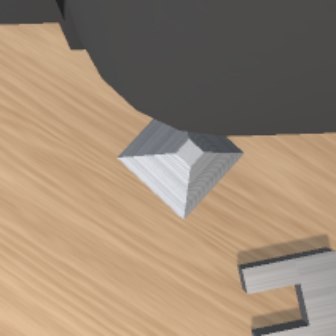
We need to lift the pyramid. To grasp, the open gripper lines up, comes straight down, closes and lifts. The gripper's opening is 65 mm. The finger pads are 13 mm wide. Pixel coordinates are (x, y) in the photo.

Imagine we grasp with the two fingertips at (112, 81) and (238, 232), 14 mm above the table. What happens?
It's held firmly, and lifts cleanly.
